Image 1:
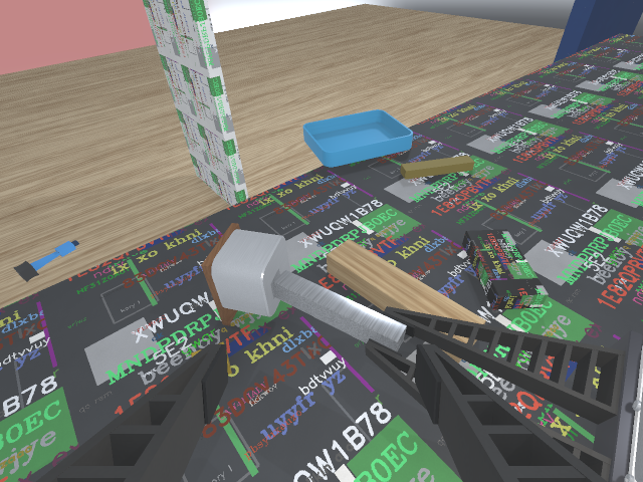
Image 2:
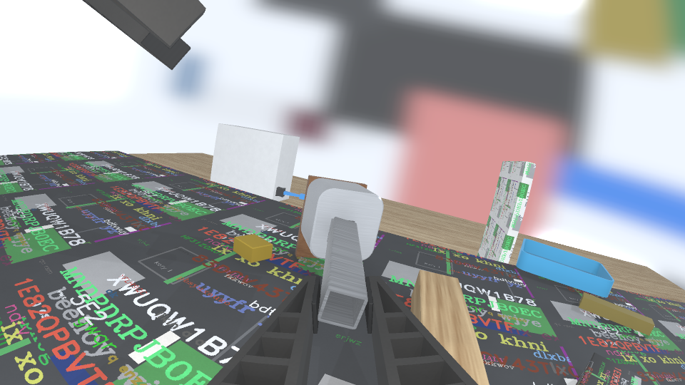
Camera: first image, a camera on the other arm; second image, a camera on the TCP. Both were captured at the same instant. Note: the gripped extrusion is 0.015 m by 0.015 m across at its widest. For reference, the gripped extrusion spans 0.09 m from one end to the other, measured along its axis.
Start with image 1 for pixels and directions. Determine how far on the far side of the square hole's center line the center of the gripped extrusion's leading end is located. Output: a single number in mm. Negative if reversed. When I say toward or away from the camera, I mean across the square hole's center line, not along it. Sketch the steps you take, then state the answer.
Image 1: tip at (280, 283), square hole at (276, 283)
Image 2: tip at (342, 230), square hole at (340, 231)
Let g be the gap along the axis, d the offset away from image 1's camera, and s the offset downward in image 1
s ≈ -0.8 mm
In image 1 it looks 2.4 mm out along the axis: 0.95 g + 0.33 d = 2.4
In image 2 it looks 0.2 mm out along the axis: 0.44 g + 0.89 d - 0.14 s = 0.2
Solving: g = 3.0 mm, d = -1.4 mm
=> -1.4

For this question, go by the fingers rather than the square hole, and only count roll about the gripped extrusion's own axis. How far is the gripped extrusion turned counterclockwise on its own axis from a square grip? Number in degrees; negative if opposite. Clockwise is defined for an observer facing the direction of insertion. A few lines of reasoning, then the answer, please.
Across its tip, its midline runs from (273, 289) to (286, 277)
Square in the fingers, that would run from (273, 291) to (286, 275)
So it's rolled about 17° clockwise
=> -17

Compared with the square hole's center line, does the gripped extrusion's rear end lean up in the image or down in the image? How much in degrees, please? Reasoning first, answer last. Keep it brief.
Tip at (280, 283)
50 mm back along its center line: (342, 313)
If it were straight, that would be at (350, 295)
The difference has a component of 18.4 px down in the image
At about 1.55 px/mm, that's 18.4 / 1.55 = 11.9 mm
Its rear end leans asin(11.9 / 50) = 14° that way, so its tip points up in the image
=> 14° down

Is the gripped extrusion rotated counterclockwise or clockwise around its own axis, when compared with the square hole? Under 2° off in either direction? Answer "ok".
clockwise

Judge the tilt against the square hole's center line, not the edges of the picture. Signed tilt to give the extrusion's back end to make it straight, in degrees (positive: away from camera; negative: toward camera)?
+10°
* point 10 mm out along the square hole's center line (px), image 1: (289, 286)
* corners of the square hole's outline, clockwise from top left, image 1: (279, 267), (281, 283), (273, 299), (270, 284)
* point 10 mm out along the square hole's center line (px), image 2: (345, 236)
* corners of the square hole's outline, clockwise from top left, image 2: (331, 218), (354, 220), (349, 243), (326, 241)
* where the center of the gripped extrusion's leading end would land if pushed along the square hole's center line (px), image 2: (340, 229)
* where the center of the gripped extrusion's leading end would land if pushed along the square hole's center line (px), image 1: (275, 282)
